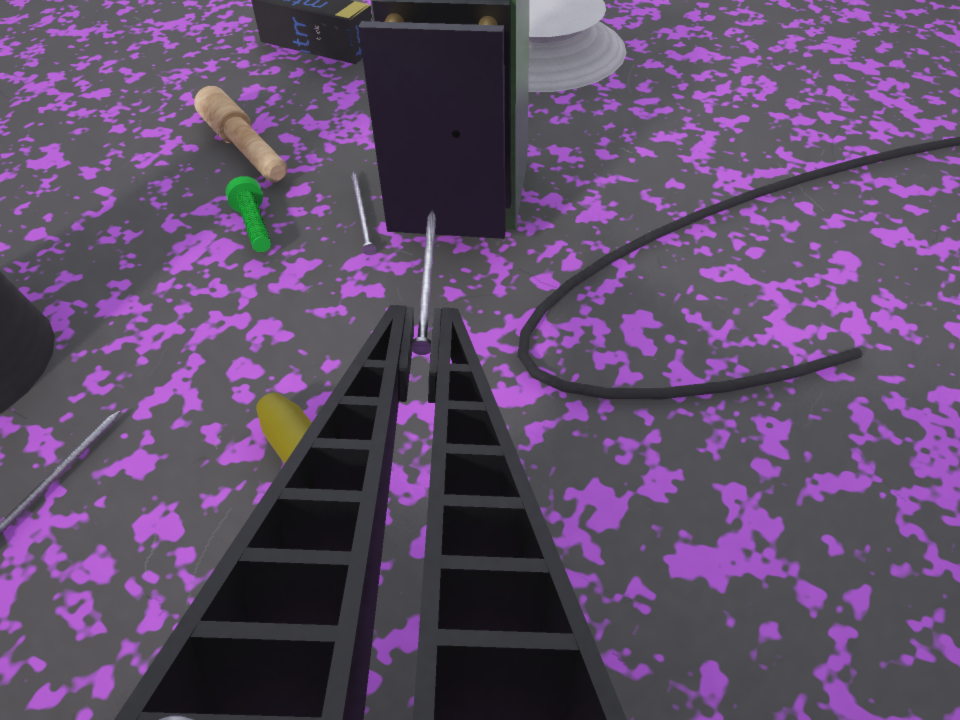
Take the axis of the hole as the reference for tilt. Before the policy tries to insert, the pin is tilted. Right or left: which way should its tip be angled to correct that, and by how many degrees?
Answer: Right, 7.3 degrees
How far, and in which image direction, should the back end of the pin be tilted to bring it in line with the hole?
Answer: 7.3° to the left
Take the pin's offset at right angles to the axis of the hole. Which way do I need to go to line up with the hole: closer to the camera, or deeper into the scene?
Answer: Deeper into the scene.
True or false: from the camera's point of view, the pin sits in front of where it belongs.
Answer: True
